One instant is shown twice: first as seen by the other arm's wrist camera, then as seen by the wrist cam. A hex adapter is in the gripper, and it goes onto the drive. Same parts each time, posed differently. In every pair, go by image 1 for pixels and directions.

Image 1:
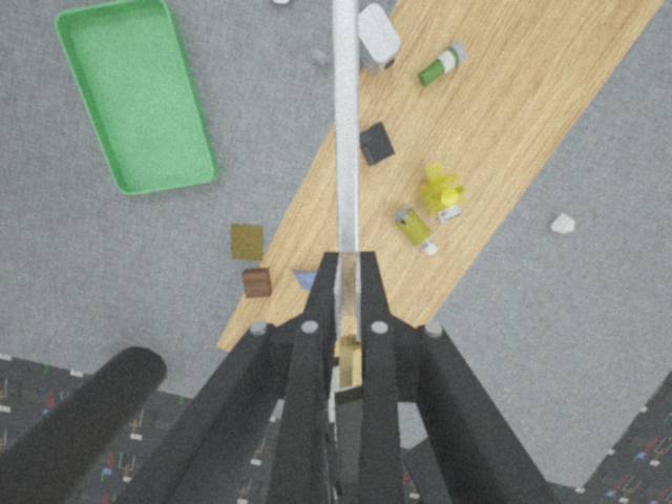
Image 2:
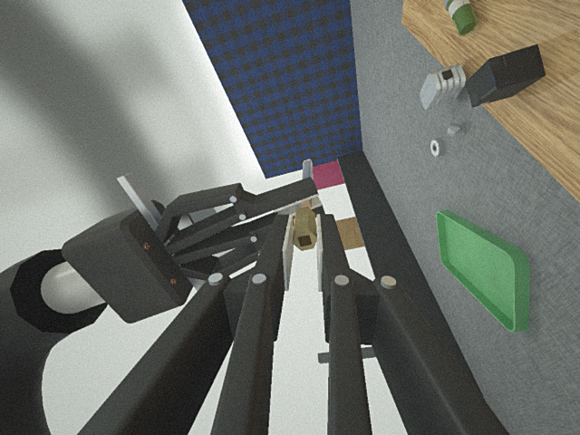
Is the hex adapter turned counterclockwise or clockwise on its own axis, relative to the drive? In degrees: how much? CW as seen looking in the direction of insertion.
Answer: 4 degrees clockwise
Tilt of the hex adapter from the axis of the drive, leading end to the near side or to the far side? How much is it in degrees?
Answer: 1 degree to the near side
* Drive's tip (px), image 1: [349, 312]

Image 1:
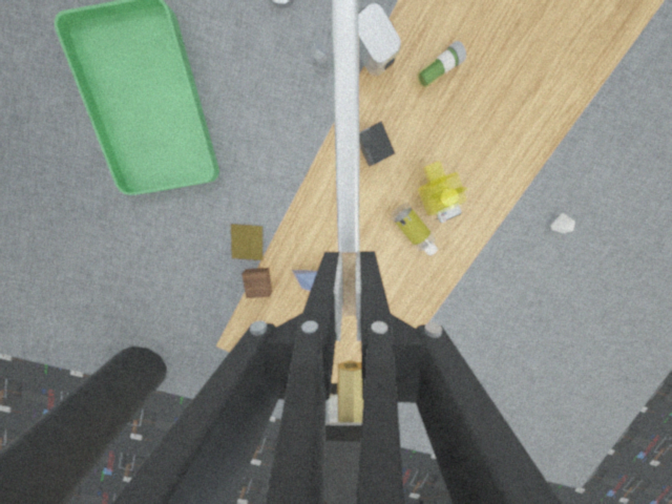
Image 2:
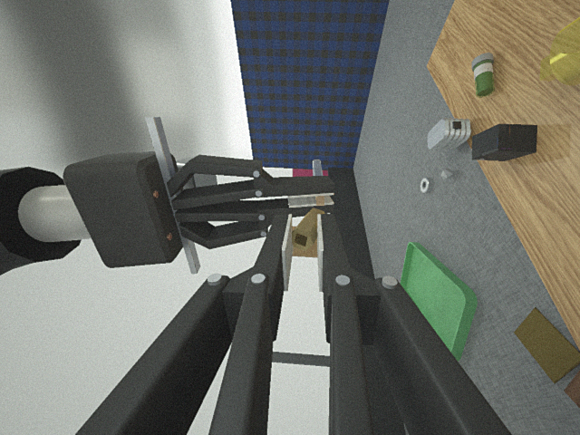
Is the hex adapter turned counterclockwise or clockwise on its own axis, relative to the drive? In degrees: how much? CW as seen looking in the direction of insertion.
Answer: 12 degrees clockwise
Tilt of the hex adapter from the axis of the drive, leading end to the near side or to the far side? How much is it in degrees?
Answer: 19 degrees to the far side
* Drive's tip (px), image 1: [349, 312]
